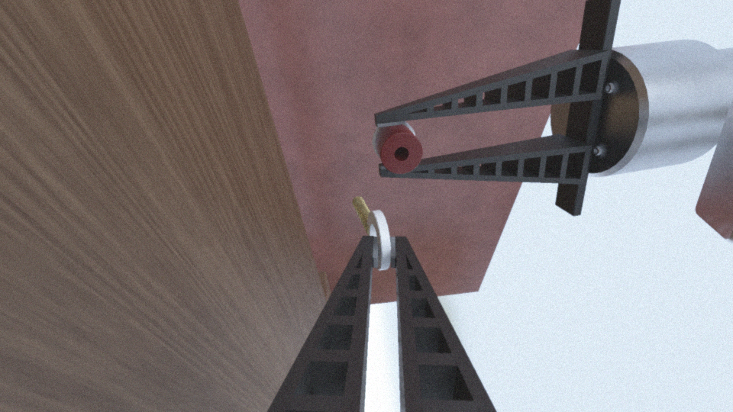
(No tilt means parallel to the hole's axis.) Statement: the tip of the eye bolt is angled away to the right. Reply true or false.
false
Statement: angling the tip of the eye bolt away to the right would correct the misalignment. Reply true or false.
true
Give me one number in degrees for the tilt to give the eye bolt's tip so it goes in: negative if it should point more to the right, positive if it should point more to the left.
-8°
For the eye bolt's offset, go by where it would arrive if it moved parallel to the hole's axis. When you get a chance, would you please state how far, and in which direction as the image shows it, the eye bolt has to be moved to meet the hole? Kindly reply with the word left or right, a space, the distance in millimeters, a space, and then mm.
right 27.7 mm
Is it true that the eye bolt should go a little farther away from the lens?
No
